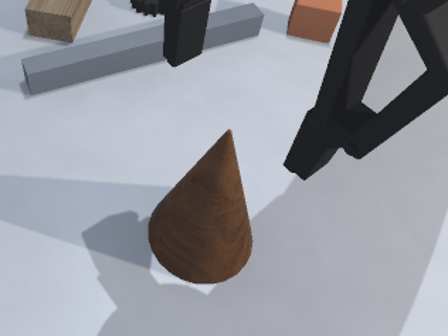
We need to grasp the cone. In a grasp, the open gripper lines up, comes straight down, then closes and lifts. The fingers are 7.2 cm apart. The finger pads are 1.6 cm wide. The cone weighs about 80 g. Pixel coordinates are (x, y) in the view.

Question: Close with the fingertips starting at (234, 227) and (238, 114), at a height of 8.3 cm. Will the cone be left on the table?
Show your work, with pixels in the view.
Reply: Way in: clear.
The fingers overlap it by 2.3 cm from their tips.
Width at the pads: 1.6 cm
Once gripped, the pads press on it about 20° from head-on.
Weight: about 80 g
Center of mass: (206, 212), 0.3 cm horizontally from the middle of where it's gripped
The pads can hold that.
Answer: No
